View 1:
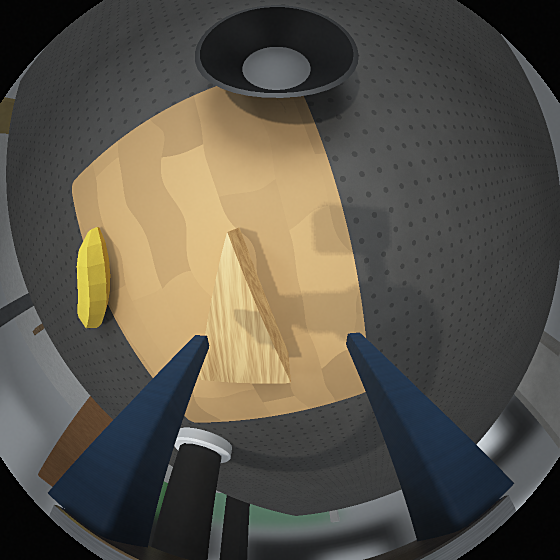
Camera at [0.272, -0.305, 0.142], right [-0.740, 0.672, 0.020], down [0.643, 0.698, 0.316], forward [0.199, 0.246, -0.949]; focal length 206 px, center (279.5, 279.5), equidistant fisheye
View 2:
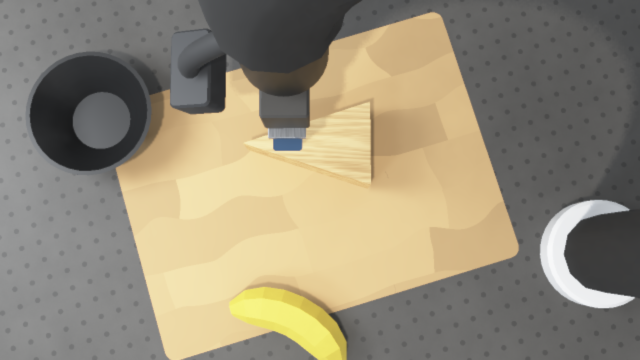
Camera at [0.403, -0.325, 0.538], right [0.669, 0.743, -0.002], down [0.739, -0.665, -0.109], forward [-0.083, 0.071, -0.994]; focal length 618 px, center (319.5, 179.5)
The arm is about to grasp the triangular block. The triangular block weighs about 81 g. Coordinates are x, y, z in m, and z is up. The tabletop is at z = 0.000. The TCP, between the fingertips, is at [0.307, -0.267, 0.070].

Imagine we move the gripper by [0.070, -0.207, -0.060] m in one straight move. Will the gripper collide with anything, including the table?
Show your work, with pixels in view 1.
Path of the gripper's tip: [277, 342] to [72, 181]
Height above the table: 0.070 m to 0.011 m
Nothing is in the way.
Answer: No

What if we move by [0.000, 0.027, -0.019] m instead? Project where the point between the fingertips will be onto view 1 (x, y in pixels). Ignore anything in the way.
[310, 350]
